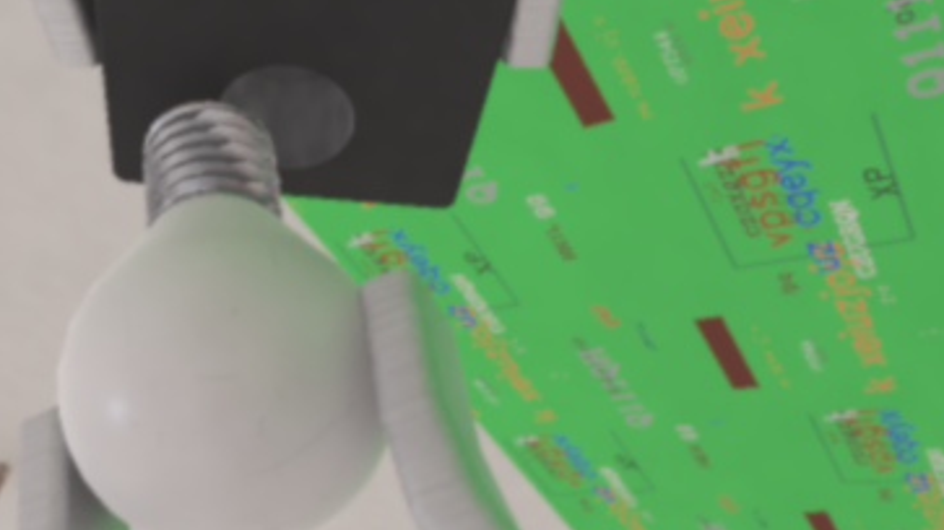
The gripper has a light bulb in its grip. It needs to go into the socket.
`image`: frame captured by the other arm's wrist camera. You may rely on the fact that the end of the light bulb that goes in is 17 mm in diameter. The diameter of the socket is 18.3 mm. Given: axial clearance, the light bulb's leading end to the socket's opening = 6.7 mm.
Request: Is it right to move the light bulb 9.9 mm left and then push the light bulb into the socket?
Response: Not yet. That move goes the wrong way. Swing the light bulb's tail end 7 deg left and 4 deg farther from the camera, pivoting on its leading end. Shift the light bulb 9.9 mm right. Then push it straight in.
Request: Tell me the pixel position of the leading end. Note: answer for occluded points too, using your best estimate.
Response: (208, 149)
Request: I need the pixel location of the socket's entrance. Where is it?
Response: (286, 120)
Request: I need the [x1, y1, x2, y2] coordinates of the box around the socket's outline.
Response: [218, 65, 354, 168]
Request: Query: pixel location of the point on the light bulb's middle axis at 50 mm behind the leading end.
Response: (239, 479)
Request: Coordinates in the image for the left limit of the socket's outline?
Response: (217, 113)
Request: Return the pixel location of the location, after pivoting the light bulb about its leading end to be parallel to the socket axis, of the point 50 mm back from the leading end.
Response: (182, 493)
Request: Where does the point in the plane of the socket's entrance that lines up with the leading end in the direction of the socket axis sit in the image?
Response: (211, 111)
